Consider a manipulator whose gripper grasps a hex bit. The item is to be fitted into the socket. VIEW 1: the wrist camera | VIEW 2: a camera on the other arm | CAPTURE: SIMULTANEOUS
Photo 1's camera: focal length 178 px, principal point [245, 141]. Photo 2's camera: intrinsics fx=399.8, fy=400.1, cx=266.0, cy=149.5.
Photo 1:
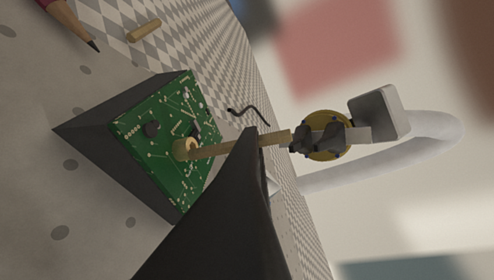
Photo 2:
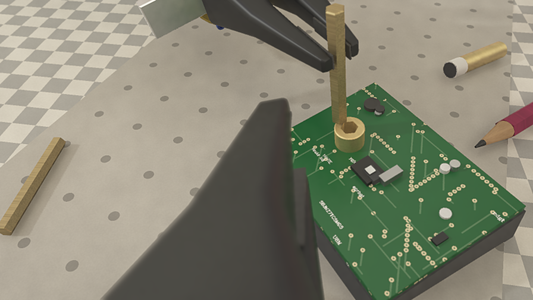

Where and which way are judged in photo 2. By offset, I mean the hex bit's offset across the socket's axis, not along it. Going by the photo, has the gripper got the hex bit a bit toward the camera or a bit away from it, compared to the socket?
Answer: A bit away from the camera, 4.3 mm.

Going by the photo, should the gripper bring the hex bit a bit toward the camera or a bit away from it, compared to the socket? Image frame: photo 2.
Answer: A bit toward the camera, 4.3 mm.

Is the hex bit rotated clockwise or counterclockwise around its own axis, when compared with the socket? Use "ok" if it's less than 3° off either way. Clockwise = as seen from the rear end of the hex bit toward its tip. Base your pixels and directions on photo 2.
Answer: counterclockwise

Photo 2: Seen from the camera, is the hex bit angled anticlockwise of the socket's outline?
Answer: Yes

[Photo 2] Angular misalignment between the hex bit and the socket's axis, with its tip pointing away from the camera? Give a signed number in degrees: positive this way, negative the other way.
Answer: 0

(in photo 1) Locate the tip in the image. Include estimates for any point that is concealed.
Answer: [191, 155]

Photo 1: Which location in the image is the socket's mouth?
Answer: [193, 147]

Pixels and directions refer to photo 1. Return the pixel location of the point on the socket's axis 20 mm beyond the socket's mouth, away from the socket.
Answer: [226, 140]

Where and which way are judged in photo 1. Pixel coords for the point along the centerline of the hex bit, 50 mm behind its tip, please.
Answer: [284, 136]

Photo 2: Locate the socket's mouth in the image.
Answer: [349, 127]

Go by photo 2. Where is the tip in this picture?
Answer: [339, 119]

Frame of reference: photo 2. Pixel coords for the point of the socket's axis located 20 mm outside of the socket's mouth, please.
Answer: [348, 92]

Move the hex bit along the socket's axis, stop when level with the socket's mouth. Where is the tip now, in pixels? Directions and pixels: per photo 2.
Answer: [339, 120]

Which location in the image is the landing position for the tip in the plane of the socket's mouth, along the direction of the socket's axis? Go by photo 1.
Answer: [190, 155]

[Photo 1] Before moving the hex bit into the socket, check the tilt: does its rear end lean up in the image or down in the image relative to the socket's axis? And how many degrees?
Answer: 0°
